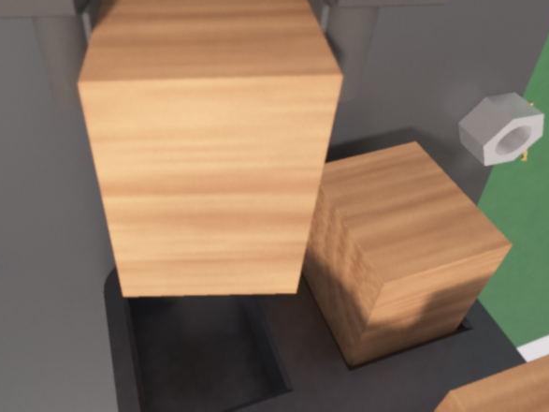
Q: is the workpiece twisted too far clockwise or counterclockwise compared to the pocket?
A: clockwise
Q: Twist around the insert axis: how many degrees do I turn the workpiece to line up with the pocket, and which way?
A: 15°, counterclockwise
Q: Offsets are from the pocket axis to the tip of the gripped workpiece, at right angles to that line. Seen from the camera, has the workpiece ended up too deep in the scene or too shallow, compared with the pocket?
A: Too deep
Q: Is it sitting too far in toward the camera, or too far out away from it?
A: Too far out away from it
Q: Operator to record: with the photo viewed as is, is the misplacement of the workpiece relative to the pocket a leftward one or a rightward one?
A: Rightward
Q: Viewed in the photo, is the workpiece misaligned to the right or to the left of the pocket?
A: Right
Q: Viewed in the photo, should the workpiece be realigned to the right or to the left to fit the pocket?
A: Left
